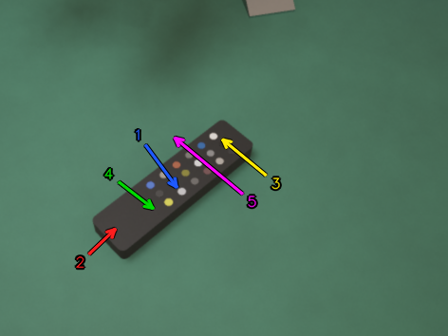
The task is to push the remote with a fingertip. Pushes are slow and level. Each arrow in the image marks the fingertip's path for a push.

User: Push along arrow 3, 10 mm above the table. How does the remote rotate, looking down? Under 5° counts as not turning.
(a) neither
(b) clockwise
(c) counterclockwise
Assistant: c
